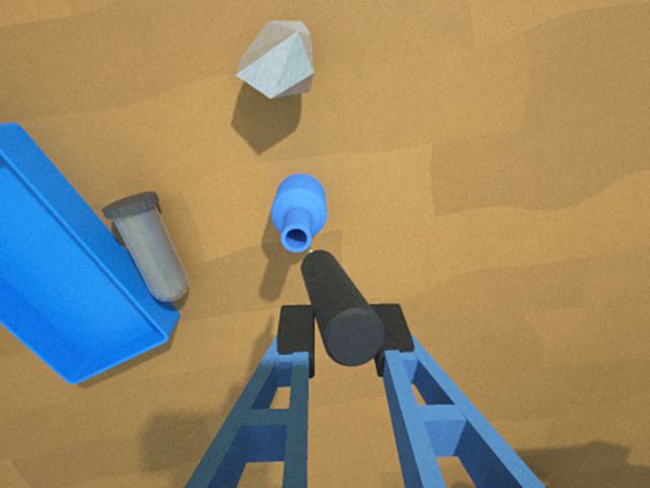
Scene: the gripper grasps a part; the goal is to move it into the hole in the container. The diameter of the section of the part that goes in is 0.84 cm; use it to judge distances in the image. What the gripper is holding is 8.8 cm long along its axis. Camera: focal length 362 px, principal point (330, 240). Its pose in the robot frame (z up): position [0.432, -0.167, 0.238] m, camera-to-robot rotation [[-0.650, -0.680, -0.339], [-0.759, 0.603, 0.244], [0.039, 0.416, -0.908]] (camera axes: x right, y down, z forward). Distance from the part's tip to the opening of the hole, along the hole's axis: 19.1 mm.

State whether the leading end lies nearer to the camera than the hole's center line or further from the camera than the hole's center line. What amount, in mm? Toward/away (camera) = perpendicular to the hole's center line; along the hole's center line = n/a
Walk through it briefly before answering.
Leading end at (311, 252), hole at (296, 238)
Gap along the axis ≈ 19.1 mm
Pushed straight in, it lands at (311, 235)
Its miss has a component of 4.0 px nearer to the camera
Scale that way ≈ 1.78 px/mm
Offset = 4.0 / 1.78 = 2.2 mm
=> 2.2 mm nearer
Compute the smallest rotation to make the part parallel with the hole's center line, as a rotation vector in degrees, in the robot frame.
[-14, -5, 0]
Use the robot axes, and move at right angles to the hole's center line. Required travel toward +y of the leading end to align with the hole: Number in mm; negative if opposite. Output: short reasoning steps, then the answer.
Move to the right ≈ -7.7 mm, along [-0.72, -0.70, 0.00]
Move further from the camera ≈ 2.3 mm, along [-0.70, 0.72, 0.00]
y: -7.7 × -0.7 + 2.3 × 0.72 = 7.0 mm
=> 7.0
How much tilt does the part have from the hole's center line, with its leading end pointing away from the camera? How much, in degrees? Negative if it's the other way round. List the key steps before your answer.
Leading end at (311, 252)
50 mm back along its center line: (328, 286)
If it were straight, that would be at (310, 317)
The difference has a component of 29.2 px nearer to the camera
At about 2.51 px/mm, that's 29.2 / 2.51 = 11.6 mm
Its rear end leans asin(11.6 / 50) = 13° that way, so its leading end points further from the camera
=> 13
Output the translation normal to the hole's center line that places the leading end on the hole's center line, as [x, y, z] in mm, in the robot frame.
[3.9, 7.0, 0.0]
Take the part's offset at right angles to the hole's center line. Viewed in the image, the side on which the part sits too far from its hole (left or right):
Right
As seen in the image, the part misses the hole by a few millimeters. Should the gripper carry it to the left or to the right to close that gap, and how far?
To the left, 7.7 mm
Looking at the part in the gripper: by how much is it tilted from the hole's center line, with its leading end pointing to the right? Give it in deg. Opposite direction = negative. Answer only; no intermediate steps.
-6
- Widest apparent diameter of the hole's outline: 22 px
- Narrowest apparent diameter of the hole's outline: 20 px
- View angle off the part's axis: 15°
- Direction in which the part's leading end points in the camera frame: [-0.17, -0.20, 0.97]
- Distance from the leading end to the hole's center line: 8.0 mm
